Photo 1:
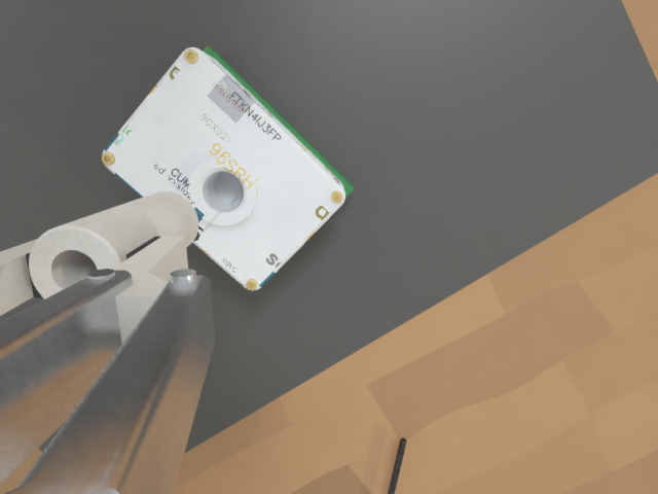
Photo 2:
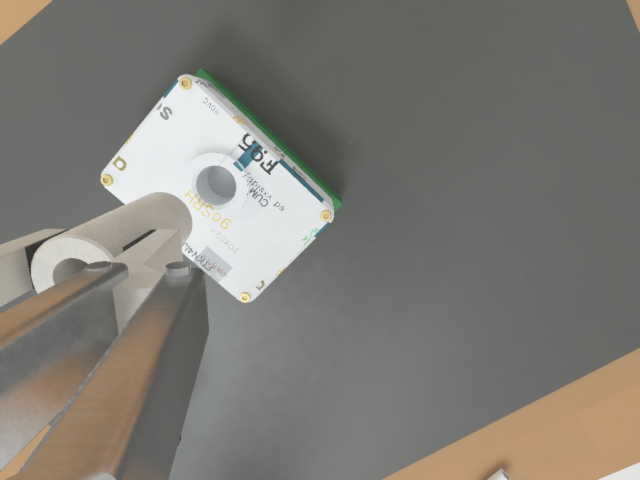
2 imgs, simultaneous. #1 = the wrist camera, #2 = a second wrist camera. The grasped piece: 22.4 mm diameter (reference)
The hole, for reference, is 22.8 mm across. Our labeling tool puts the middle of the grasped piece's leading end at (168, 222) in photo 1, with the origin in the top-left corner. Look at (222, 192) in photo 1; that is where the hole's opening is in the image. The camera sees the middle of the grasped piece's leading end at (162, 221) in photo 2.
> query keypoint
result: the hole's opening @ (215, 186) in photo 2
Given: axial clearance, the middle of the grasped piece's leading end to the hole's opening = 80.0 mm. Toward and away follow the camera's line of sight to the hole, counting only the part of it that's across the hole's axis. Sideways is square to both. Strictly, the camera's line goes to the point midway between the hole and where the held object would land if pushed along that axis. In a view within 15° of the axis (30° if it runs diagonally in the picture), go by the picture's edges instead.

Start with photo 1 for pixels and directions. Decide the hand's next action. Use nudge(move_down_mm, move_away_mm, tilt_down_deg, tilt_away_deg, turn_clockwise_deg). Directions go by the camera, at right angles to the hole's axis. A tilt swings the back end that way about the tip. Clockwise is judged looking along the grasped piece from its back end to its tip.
nudge(0.2, 0.1, 0, 0, 0)
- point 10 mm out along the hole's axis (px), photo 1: (217, 195)
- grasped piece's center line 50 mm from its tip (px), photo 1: (94, 261)
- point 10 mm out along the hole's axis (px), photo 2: (210, 189)
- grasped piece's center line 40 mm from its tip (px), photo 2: (112, 255)
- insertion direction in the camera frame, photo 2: [0.01, -0.28, 0.96]
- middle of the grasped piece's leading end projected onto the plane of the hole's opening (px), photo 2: (215, 186)
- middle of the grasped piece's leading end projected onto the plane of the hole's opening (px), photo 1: (222, 192)
